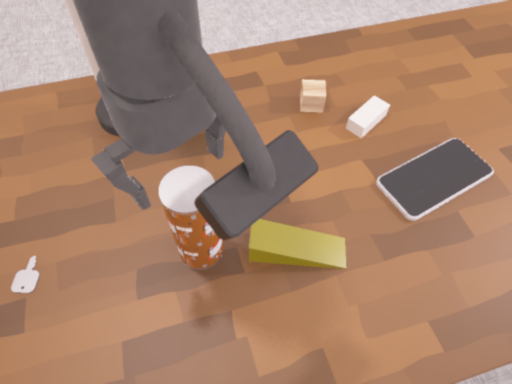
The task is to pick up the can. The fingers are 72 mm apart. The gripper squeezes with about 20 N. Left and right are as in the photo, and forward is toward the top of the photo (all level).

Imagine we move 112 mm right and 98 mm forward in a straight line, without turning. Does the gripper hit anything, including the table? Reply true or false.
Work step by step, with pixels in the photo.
Path of the gripper's tip: (180, 176) to (301, 98)
Height above the table: 161 mm to 161 mm
Nothing is in the way.
Answer: false
